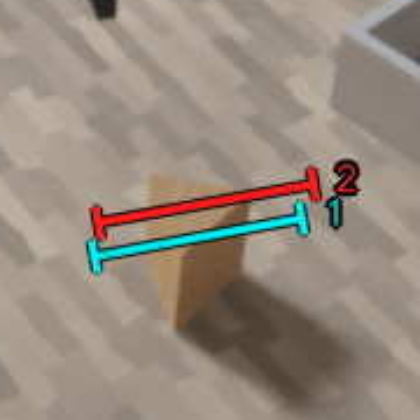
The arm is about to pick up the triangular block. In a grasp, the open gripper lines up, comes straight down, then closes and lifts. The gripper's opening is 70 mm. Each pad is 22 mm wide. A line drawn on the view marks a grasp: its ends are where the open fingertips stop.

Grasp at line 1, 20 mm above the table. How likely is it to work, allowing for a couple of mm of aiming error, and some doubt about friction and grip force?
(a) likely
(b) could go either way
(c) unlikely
a
